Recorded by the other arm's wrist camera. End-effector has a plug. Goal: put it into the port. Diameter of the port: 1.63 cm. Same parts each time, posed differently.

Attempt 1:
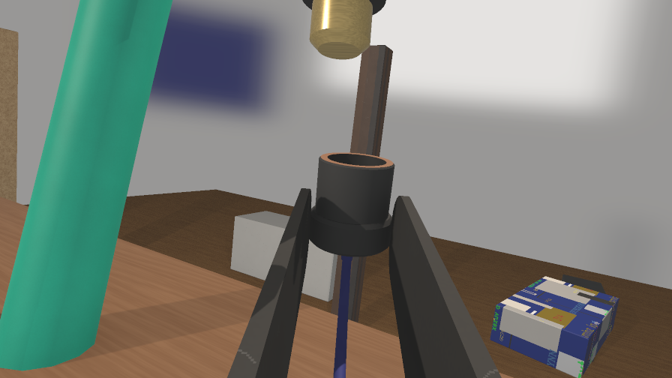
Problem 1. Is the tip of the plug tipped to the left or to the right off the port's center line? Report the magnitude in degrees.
right, 1°
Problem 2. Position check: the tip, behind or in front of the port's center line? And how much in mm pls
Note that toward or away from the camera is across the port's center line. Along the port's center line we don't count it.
behind, 0.5 mm
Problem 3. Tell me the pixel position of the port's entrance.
[356, 159]
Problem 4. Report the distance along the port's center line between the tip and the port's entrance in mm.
27.7 mm

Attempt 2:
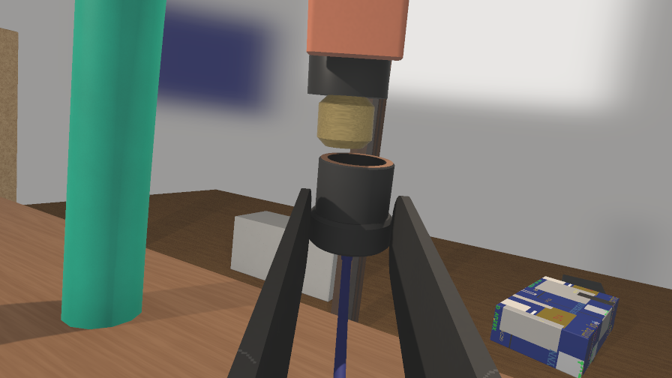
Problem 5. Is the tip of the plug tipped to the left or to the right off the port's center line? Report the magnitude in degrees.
right, 1°
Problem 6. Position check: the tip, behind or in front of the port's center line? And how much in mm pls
behind, 5.1 mm
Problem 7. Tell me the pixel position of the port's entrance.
[356, 159]
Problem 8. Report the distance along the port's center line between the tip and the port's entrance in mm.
2.5 mm

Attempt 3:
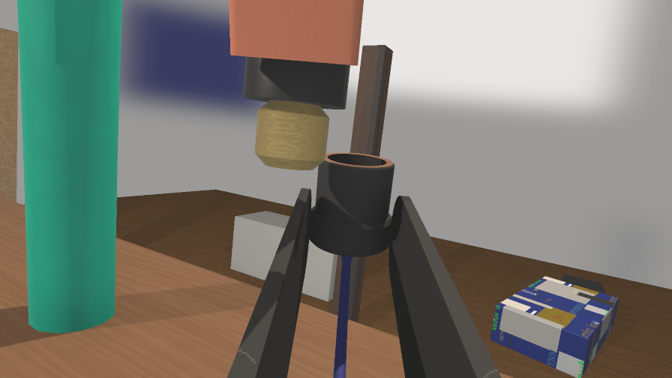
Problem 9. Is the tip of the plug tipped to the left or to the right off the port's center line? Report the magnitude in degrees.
left, 1°
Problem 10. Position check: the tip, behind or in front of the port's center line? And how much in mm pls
in front, 19.8 mm
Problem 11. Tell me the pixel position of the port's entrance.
[356, 159]
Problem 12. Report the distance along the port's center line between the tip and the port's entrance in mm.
0.8 mm

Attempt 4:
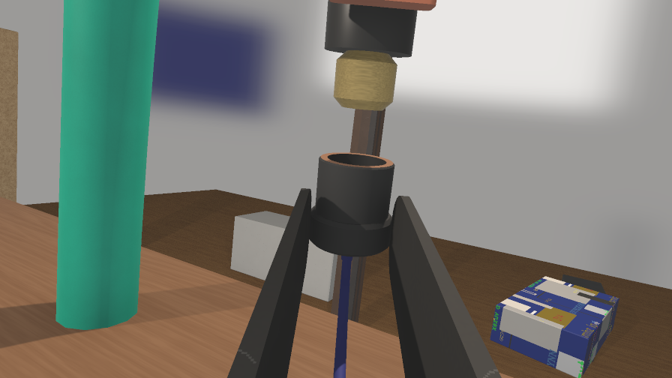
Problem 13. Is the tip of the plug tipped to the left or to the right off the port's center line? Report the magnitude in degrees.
0°
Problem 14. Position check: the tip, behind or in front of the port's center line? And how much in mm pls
0.0 mm
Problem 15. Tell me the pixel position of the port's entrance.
[356, 159]
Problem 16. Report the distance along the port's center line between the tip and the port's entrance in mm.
13.9 mm

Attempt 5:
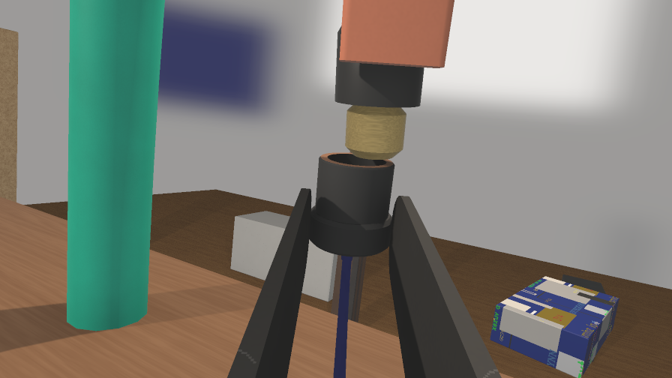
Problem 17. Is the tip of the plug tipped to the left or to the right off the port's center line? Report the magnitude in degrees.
right, 2°
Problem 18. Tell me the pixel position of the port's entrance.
[356, 159]
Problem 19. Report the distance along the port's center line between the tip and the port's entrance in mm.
1.7 mm

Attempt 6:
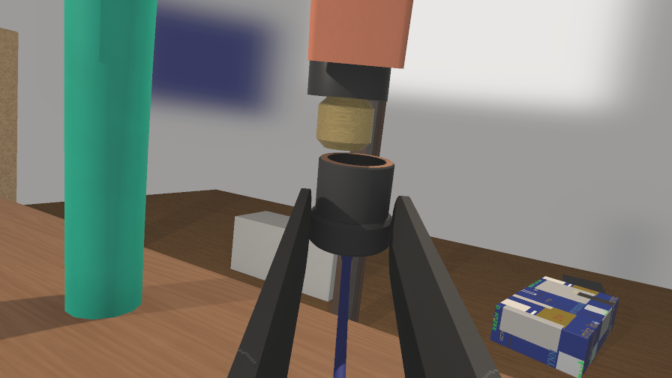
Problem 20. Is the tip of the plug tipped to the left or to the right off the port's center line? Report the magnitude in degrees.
0°
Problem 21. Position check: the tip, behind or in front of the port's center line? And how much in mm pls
behind, 4.8 mm
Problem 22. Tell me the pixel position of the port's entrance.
[356, 159]
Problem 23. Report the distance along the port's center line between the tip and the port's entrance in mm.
2.0 mm

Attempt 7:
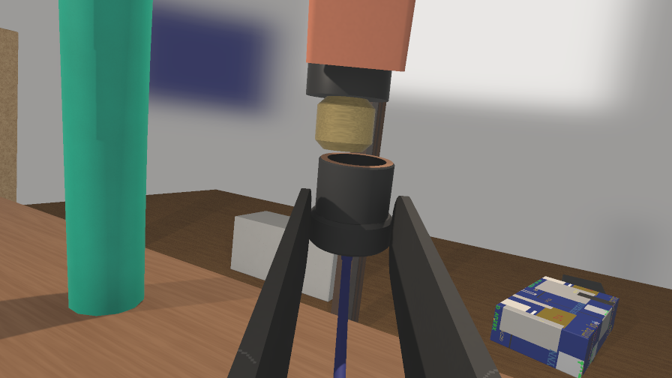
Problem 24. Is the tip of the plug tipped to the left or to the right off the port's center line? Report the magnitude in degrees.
0°
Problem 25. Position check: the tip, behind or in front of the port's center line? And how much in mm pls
behind, 0.5 mm
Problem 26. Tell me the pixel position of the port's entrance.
[356, 159]
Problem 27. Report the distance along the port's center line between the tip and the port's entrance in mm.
2.2 mm

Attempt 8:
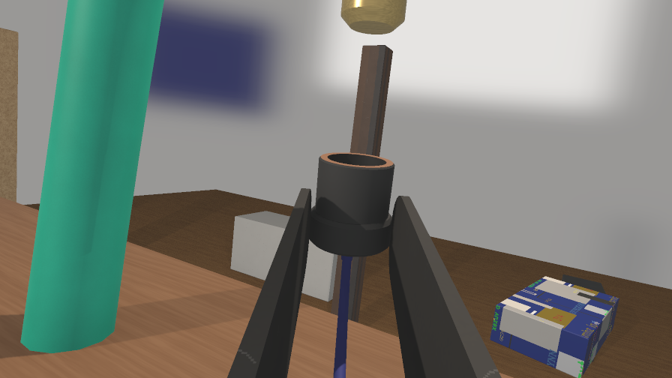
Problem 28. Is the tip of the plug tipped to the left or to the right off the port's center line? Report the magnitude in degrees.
0°
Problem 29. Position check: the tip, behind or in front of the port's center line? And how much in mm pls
in front, 2.5 mm
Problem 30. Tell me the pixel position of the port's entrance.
[356, 159]
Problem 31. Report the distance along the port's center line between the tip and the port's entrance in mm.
33.5 mm
